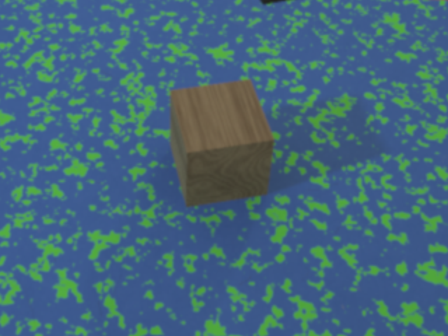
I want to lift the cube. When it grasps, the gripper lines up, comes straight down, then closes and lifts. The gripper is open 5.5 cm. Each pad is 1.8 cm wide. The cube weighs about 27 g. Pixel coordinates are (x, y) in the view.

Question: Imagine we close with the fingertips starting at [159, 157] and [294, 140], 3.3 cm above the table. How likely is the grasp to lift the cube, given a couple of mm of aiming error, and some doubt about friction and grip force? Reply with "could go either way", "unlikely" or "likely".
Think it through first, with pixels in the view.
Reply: Way in: clear.
The fingers overlap it by 0.3 cm from their tips.
Width at the pads: 3.5 cm
Once gripped, the pads press on it head-on.
Weight: about 27 g
Center of mass: [218, 142], 1.4 cm horizontally from the middle of where it's gripped
The pads can hold that.
Answer: likely
